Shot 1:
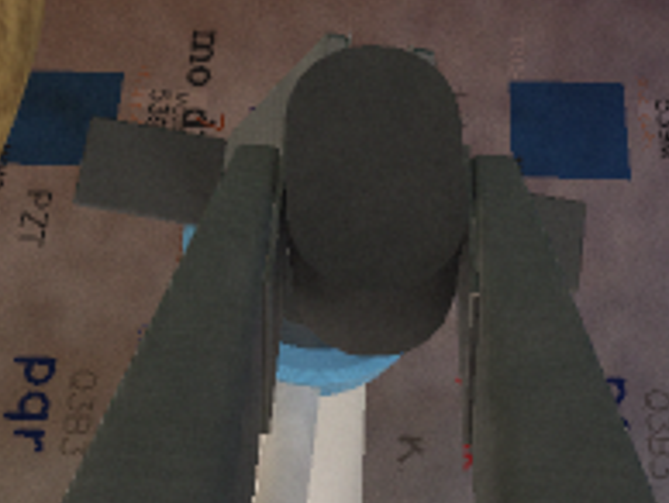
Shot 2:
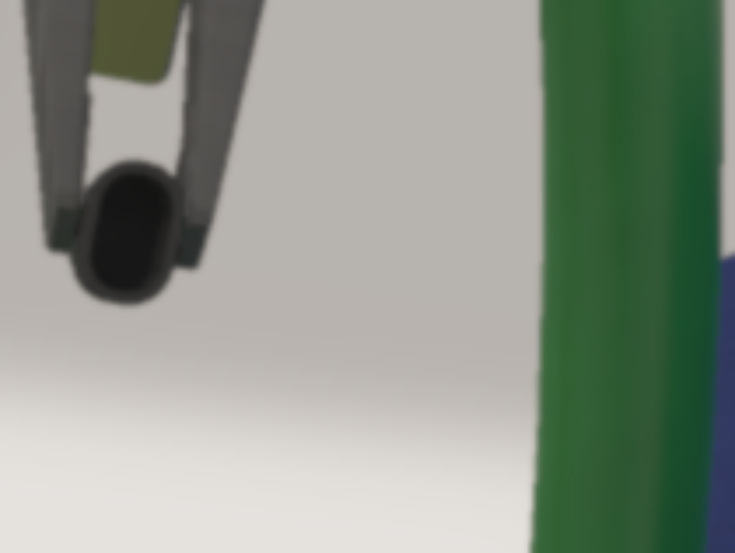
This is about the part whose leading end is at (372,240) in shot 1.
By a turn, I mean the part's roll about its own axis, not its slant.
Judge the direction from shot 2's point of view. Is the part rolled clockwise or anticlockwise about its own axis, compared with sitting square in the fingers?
Clockwise
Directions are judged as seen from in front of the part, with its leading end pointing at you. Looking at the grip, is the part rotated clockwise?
Yes
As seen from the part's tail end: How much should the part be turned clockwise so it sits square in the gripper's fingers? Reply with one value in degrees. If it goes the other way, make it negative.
+4.0
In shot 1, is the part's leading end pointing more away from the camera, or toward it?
Away
